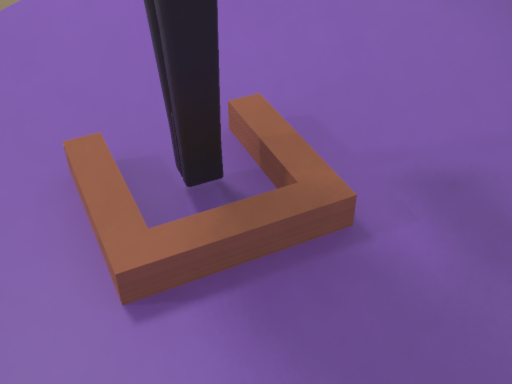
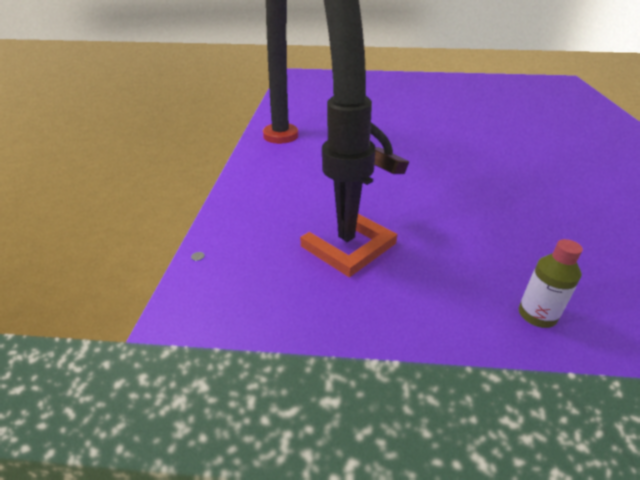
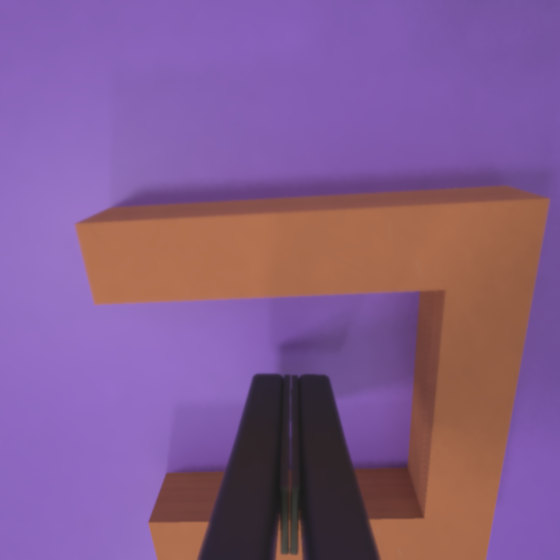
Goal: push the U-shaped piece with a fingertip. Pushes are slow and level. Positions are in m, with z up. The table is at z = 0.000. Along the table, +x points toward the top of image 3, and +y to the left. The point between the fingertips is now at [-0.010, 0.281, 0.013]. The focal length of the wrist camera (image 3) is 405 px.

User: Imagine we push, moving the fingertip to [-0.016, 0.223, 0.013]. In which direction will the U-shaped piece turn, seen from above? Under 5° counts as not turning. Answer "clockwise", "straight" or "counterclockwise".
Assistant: straight

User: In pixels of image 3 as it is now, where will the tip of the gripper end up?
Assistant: [480, 423]
